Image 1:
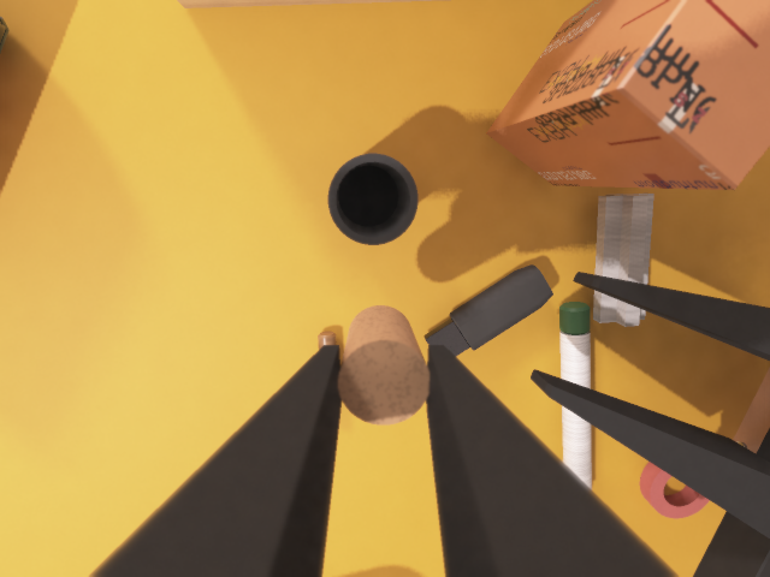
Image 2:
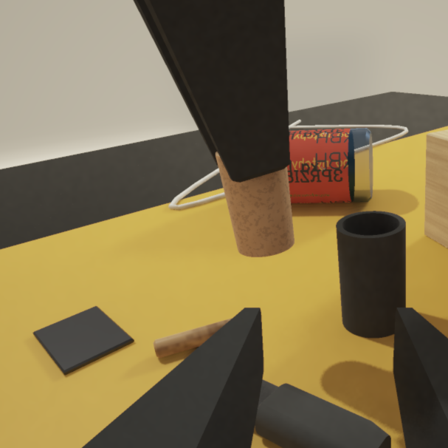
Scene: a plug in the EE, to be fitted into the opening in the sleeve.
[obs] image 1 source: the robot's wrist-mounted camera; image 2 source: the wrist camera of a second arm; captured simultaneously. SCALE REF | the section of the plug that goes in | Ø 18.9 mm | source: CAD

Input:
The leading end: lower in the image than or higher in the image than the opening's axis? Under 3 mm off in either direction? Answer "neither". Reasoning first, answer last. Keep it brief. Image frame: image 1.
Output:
Leading end at [380, 335], opening at [373, 200]
Gap along the axis ≈ 1.4 mm
Pushed straight in, it lands at [379, 334]
Its miss has a component of 134.0 px down in the image
Scale that way ≈ 3.61 px/mm
Offset = 134.0 / 3.61 = 37.1 mm
So: lower
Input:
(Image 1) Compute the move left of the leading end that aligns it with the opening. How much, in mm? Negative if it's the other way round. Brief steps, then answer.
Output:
Leading end at [380, 335], opening at [373, 200]
Gap along the axis ≈ 1.4 mm
Pushed straight in, it lands at [379, 334]
Its miss has a component of 6.1 px right
Scale that way ≈ 3.67 px/mm
Offset = 6.1 / 3.67 = 1.7 mm
So: 1.7
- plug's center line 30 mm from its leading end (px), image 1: [384, 383]
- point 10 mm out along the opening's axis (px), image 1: [375, 201]
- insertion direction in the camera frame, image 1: [-0.07, -0.22, 0.97]
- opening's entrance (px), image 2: [370, 223]
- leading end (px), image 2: [266, 245]
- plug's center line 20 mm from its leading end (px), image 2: [256, 183]
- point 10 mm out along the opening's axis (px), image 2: [369, 195]
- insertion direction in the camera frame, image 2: [0.07, 0.90, 0.43]
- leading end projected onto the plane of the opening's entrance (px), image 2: [266, 249]
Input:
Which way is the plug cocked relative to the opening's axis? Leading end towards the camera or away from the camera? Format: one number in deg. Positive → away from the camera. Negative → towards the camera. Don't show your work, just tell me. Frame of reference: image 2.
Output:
-2
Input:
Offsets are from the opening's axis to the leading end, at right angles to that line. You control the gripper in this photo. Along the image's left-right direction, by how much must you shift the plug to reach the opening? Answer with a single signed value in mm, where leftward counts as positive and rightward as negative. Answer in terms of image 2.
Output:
-34.5 mm
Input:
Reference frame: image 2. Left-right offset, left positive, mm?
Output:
34.5 mm
